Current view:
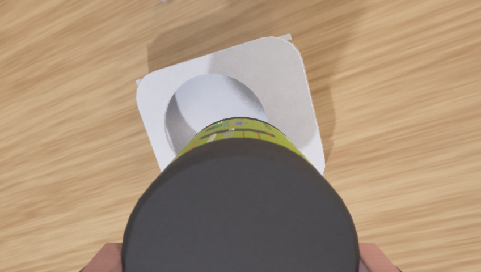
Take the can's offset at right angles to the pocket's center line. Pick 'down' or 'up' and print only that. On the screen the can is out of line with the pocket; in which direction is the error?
down
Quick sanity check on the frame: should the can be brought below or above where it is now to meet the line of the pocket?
Above
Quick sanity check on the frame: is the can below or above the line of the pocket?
Below
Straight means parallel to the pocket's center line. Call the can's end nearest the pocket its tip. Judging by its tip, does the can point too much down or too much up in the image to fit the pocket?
down
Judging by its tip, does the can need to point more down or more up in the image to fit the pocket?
up
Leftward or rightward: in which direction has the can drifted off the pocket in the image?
Rightward
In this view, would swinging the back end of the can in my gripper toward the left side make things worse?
No
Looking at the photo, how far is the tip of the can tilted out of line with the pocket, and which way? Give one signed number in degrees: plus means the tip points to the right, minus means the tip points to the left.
-11.9°
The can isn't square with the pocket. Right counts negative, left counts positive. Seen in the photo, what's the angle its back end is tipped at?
-11.9°
